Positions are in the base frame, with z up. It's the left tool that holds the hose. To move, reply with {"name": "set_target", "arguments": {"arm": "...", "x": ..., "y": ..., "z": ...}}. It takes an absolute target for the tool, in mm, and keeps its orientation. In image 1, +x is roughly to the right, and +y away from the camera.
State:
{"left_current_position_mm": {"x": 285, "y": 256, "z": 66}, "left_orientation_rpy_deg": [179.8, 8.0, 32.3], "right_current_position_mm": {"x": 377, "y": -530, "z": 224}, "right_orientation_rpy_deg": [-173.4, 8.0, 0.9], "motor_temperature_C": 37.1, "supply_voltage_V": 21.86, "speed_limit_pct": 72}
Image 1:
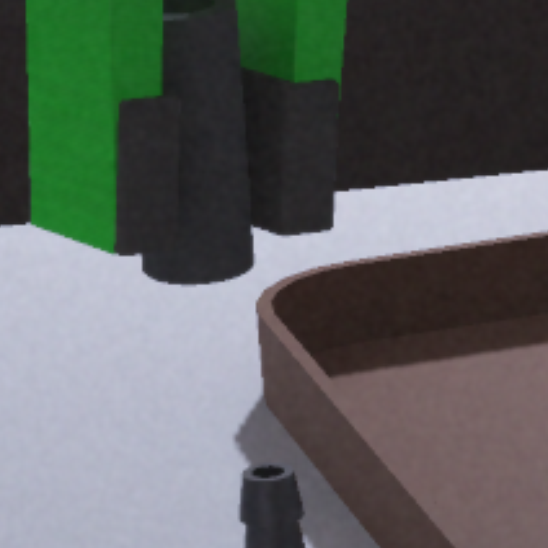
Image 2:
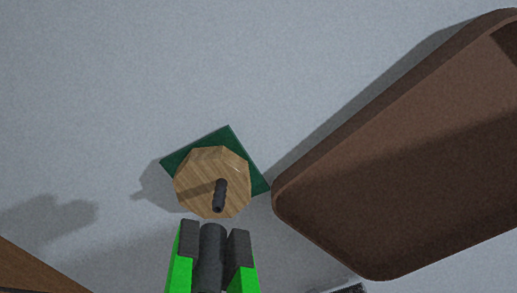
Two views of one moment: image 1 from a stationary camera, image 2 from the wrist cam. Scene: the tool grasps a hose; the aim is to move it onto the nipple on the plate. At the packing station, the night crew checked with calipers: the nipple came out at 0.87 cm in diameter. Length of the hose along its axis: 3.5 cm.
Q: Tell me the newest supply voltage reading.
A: 21.86 V
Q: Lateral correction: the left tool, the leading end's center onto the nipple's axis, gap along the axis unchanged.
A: {"name": "set_target", "arguments": {"arm": "left", "x": 291, "y": 249, "z": 66}}
